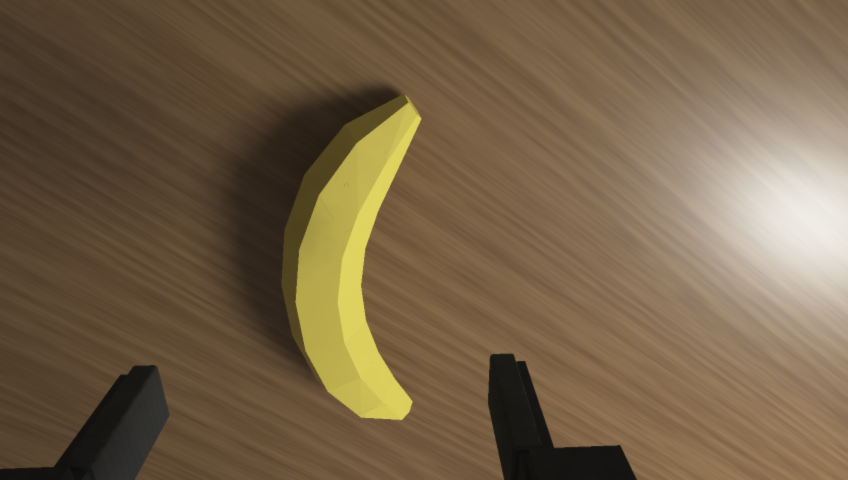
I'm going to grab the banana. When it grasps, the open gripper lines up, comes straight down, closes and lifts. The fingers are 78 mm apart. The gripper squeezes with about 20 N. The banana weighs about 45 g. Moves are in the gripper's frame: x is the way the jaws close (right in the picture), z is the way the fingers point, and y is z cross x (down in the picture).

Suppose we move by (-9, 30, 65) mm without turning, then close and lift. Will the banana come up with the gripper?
Yes

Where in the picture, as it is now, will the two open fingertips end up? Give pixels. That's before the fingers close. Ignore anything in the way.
(223, 341) and (435, 334)

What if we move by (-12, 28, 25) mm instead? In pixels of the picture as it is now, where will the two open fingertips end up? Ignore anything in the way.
(173, 414) and (434, 405)
